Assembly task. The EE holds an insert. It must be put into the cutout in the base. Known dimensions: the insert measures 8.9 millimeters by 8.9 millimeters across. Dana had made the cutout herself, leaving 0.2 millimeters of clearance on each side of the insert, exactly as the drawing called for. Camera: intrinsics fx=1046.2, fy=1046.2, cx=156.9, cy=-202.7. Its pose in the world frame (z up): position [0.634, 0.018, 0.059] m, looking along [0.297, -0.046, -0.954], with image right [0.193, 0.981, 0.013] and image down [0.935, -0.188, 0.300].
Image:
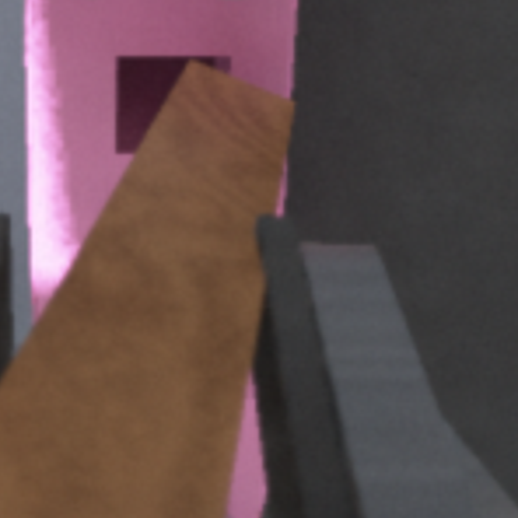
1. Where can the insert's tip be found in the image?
(223, 131)

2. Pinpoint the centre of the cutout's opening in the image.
(171, 106)

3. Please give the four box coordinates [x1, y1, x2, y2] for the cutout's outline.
[114, 55, 230, 155]

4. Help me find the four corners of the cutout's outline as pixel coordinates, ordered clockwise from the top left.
(115, 55), (230, 56), (226, 155), (114, 154)

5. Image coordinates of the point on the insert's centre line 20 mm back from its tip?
(186, 233)

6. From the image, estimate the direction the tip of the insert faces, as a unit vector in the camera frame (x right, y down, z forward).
[0.18, 0.00, 0.98]

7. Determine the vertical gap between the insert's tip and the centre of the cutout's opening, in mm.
2.3

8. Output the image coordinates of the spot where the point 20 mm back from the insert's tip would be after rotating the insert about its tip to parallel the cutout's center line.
(247, 325)

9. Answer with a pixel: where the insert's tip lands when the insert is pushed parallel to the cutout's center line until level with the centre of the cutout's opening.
(221, 114)

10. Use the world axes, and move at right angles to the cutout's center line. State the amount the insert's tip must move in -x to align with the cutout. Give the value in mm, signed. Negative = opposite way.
1.6

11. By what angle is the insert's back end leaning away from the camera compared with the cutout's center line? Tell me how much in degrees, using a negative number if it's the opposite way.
-18

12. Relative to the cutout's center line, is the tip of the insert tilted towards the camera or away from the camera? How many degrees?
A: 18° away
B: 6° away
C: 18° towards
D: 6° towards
A

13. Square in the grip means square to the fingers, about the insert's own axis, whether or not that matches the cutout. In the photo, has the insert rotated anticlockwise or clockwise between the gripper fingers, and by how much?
It has rotated 19° clockwise between the fingers.

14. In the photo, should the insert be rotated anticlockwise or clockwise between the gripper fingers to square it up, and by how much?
It should be rotated 19° anticlockwise between the fingers.

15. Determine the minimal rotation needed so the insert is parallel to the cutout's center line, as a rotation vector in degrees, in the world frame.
[-8, 19, 0]

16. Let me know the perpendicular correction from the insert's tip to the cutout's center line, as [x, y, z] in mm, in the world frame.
[-1.6, -3.9, 0.0]

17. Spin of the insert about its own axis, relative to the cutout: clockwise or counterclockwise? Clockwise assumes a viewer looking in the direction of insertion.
Clockwise

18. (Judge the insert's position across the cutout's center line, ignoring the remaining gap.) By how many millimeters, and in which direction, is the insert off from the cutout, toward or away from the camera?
1.1 mm away from the camera

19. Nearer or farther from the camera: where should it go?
nearer

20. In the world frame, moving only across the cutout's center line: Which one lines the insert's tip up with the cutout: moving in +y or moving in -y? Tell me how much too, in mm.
3.9 mm -y
